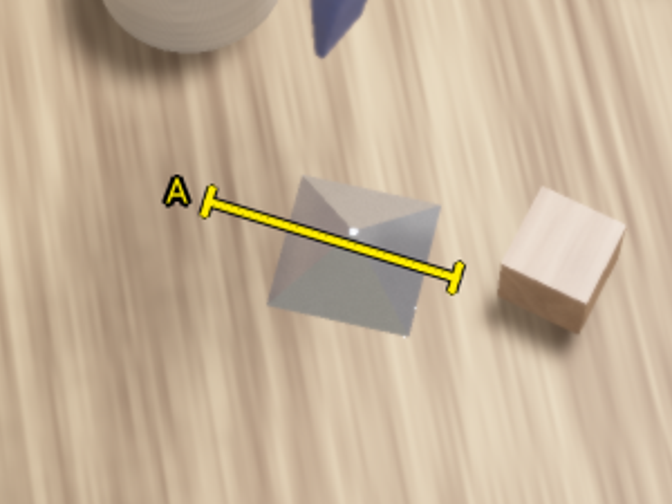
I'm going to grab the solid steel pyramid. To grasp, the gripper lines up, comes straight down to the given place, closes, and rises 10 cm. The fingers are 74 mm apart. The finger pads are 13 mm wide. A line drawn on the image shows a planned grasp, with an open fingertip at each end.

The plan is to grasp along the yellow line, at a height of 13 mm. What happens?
It slips out of the fingers as they lift.
